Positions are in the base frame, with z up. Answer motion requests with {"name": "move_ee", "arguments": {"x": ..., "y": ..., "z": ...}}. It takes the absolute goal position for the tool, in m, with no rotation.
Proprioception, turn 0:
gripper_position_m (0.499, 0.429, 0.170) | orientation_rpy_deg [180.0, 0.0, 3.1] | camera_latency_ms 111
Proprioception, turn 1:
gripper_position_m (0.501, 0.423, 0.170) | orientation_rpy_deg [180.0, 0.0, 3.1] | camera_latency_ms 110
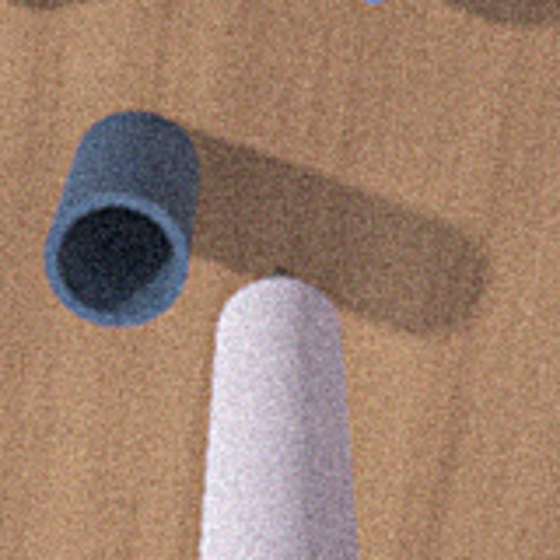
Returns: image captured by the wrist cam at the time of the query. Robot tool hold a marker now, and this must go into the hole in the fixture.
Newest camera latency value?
110 ms

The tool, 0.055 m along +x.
{"name": "move_ee", "arguments": {"x": 0.556, "y": 0.423, "z": 0.170}}
